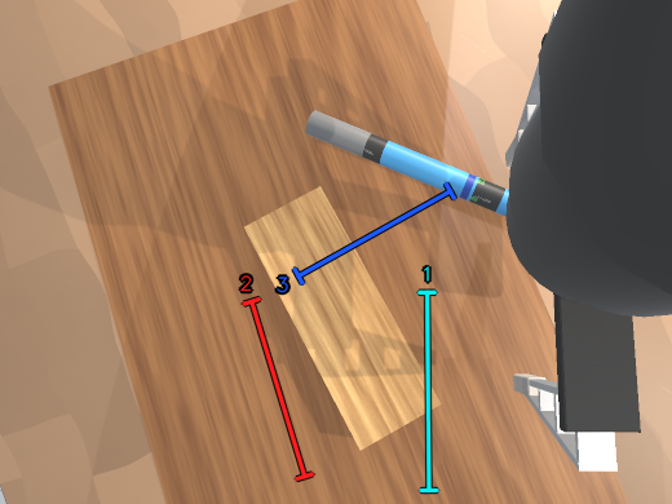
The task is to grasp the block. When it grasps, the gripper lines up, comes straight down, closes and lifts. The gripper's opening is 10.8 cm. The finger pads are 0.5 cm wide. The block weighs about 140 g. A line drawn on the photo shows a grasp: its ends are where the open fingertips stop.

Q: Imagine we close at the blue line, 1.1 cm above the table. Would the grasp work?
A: No.
